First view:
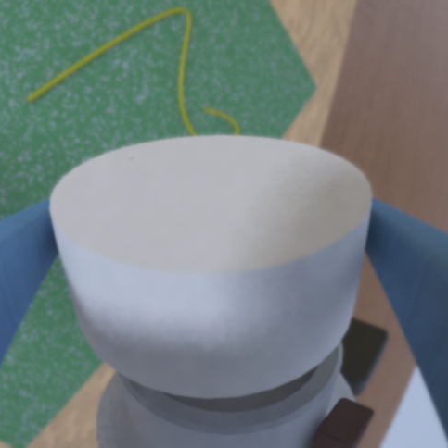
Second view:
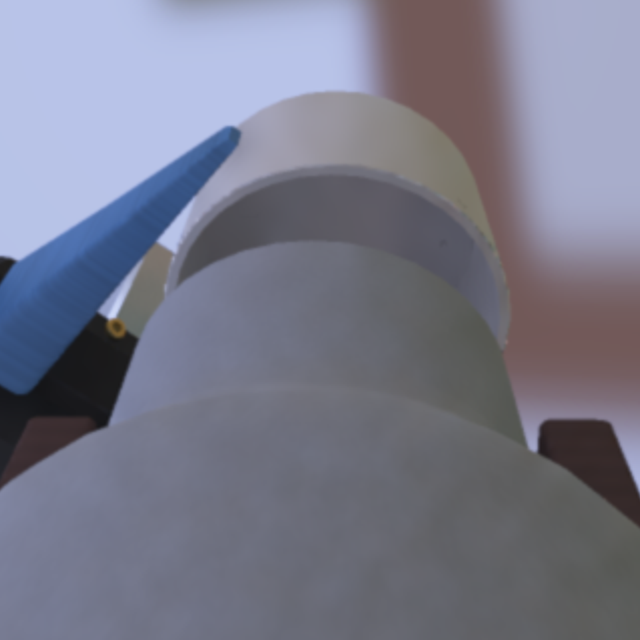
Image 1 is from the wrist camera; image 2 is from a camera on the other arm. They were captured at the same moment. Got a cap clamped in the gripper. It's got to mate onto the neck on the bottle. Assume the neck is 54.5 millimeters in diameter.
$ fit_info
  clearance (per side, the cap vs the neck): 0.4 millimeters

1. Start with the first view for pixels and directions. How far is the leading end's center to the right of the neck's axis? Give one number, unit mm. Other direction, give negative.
-3.2

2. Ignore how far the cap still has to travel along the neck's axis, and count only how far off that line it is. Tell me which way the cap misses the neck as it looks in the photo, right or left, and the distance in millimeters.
Left, 3.2 millimeters

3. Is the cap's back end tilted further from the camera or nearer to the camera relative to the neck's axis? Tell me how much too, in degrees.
nearer, 1°

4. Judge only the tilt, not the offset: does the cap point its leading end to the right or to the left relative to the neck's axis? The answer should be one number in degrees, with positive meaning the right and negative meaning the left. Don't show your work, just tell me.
1

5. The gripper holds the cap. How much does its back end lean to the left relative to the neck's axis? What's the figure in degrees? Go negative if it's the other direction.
1

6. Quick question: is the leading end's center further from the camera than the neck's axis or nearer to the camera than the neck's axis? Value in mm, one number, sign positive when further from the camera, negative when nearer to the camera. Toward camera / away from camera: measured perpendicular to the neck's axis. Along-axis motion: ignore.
-0.2

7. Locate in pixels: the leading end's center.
(214, 288)

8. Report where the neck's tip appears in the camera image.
(228, 337)

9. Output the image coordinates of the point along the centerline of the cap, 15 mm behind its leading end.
(212, 230)

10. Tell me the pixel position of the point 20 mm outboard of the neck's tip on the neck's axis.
(229, 272)

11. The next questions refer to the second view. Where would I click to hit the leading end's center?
(335, 317)

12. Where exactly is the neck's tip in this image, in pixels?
(318, 391)

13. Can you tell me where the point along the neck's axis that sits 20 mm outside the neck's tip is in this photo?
(322, 287)

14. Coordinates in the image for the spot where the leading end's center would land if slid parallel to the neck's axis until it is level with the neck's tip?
(334, 403)

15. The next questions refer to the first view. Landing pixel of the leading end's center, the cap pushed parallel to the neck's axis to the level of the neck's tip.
(215, 337)
